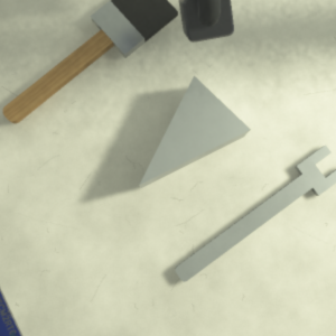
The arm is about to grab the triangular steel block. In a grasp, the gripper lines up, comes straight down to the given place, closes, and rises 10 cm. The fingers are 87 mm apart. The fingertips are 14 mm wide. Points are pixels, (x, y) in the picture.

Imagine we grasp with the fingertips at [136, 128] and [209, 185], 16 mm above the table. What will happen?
It slips out of the fingers as they lift.
